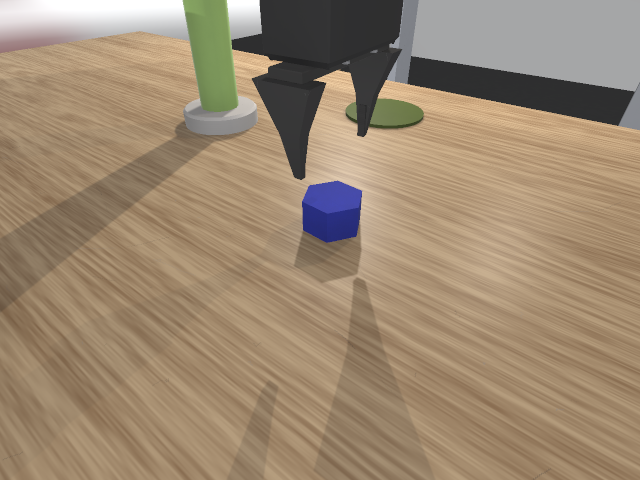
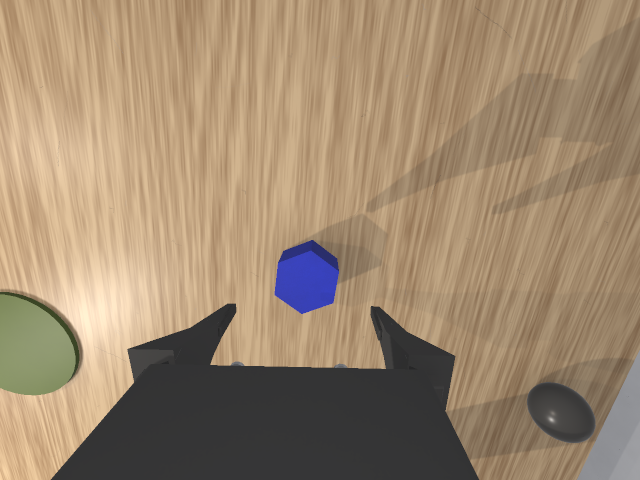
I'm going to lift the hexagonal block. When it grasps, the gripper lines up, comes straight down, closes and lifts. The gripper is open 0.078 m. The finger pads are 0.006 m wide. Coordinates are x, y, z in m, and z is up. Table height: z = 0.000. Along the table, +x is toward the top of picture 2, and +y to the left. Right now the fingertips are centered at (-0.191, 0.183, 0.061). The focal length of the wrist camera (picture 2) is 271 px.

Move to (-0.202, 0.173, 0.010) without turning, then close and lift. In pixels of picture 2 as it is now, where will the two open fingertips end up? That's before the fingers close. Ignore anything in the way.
(271, 285) and (372, 287)

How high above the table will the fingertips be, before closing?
0.010 m

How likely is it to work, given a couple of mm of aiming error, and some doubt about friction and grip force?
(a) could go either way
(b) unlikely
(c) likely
a

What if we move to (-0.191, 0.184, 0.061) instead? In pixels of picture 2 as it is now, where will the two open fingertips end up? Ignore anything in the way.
(234, 307) and (368, 310)

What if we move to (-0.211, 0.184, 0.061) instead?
(238, 336) and (367, 339)
